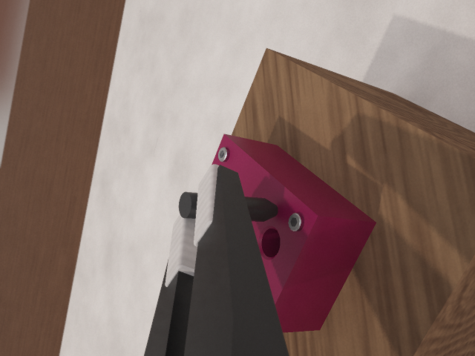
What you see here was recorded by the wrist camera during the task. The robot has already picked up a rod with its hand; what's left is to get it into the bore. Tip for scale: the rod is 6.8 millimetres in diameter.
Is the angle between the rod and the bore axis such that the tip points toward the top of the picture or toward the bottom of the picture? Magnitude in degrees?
Up, 2°
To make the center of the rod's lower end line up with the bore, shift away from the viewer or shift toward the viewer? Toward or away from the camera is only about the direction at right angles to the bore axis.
Away
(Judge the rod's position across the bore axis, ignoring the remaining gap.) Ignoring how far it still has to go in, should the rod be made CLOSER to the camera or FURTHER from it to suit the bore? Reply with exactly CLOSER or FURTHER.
FURTHER
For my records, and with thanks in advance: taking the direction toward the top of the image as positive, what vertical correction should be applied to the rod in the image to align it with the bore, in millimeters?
-9 mm
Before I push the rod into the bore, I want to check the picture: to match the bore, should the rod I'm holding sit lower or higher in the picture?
lower
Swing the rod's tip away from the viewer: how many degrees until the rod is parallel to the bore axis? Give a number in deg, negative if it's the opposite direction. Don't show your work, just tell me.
2
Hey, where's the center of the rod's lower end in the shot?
[274, 210]
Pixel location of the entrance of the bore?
[269, 242]
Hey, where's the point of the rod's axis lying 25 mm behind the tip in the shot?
[199, 205]
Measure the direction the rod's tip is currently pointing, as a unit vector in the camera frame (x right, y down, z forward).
[0.82, 0.09, 0.56]
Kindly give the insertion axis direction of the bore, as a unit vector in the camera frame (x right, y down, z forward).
[0.80, 0.13, 0.59]
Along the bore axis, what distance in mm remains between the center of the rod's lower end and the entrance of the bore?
0 mm
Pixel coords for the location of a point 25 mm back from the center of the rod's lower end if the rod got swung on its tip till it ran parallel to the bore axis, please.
[201, 202]
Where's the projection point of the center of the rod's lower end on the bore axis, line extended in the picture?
[268, 242]
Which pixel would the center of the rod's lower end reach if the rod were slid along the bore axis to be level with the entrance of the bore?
[274, 210]
